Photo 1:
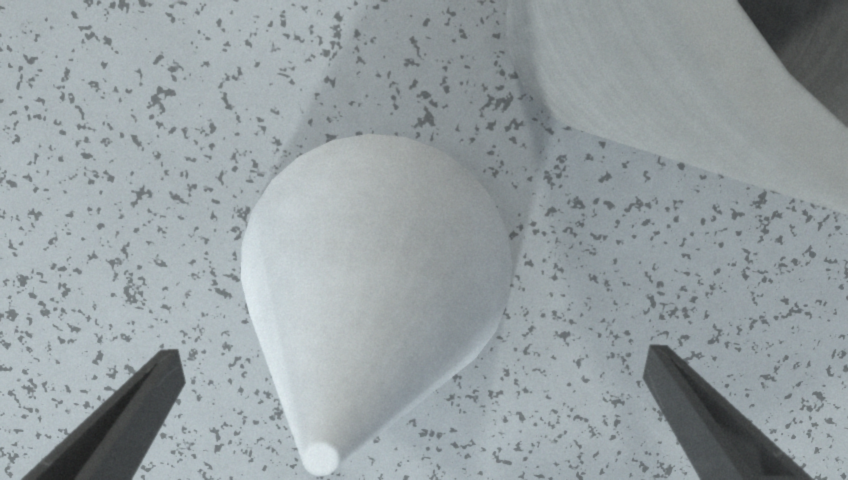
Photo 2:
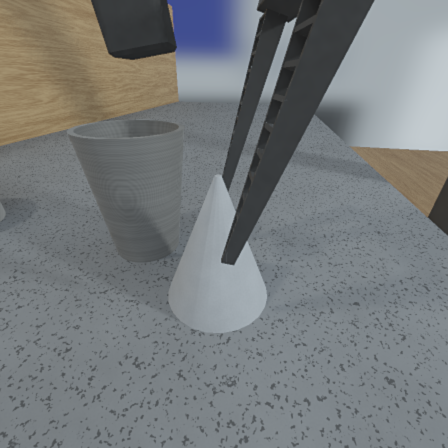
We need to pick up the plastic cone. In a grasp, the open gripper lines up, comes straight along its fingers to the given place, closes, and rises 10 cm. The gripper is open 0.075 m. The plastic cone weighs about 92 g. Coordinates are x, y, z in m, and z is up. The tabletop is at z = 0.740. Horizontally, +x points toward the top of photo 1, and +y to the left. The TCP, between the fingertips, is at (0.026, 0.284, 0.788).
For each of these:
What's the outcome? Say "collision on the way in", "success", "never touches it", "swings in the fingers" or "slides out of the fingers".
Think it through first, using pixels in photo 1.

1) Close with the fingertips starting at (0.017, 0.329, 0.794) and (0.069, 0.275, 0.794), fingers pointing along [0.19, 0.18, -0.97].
Open fingertips: (118, 439) and (479, 89)
Their height above the table: 0.054 m
Way in: a finger hits the cup at (748, 112).
Answer: collision on the way in
